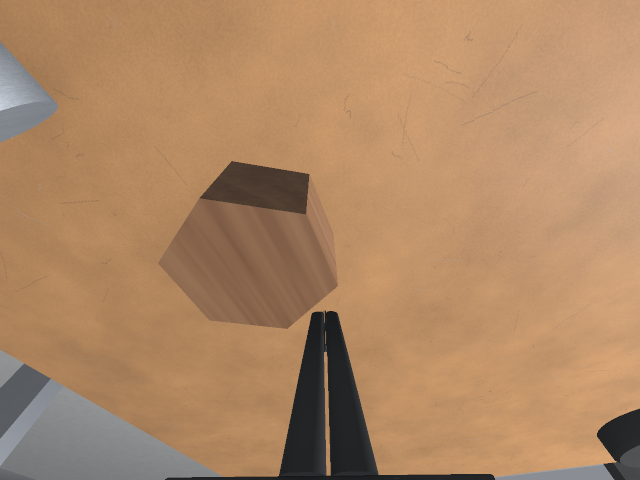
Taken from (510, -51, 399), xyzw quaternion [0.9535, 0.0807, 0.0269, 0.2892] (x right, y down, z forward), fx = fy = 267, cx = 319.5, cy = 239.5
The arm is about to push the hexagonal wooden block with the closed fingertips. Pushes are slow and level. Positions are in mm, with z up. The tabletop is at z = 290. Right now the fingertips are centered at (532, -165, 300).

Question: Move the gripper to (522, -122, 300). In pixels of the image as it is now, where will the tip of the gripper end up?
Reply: (318, 248)

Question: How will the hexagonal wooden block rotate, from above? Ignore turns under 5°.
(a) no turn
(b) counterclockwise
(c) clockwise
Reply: b
